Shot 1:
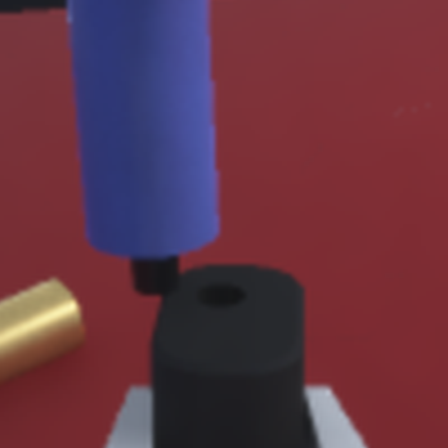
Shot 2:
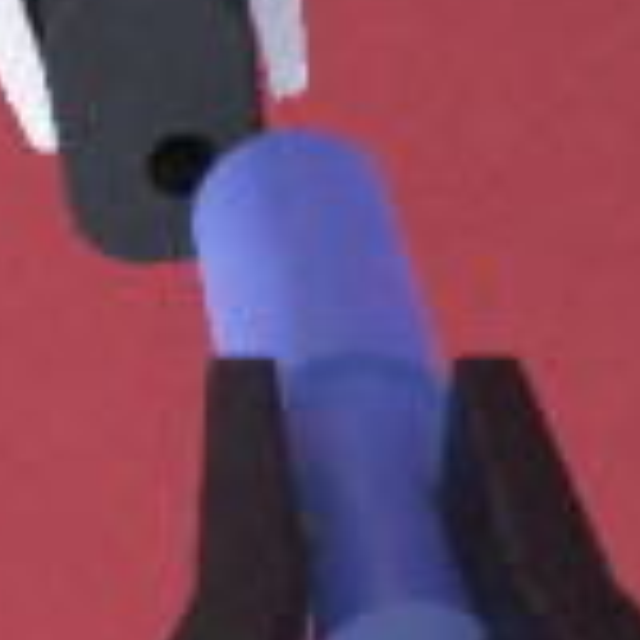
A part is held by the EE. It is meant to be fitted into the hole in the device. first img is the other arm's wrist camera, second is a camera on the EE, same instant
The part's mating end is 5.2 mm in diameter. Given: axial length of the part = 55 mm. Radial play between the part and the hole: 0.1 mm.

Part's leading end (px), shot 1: (156, 286)
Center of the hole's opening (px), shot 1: (220, 295)
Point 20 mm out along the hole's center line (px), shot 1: (219, 116)
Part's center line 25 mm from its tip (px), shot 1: (141, 61)
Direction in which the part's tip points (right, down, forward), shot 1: [0.06, 0.94, 0.33]
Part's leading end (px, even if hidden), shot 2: (279, 168)
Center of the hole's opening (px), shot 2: (183, 166)
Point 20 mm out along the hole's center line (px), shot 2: (200, 317)
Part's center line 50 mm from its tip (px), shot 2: (390, 611)
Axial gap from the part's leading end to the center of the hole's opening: 0.3 mm
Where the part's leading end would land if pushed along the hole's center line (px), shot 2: (278, 166)
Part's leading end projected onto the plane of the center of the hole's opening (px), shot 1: (156, 288)
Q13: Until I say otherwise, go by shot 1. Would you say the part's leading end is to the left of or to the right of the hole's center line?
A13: Left
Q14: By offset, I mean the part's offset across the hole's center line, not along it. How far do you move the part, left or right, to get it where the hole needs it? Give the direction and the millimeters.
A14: 6.8 mm right
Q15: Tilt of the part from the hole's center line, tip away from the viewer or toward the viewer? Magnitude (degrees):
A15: Toward, 0.9°
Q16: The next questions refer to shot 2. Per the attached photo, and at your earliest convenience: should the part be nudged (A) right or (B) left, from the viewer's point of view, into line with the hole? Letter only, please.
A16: B
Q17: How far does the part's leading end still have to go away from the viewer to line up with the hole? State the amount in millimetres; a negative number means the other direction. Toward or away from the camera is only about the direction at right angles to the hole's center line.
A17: -1.3
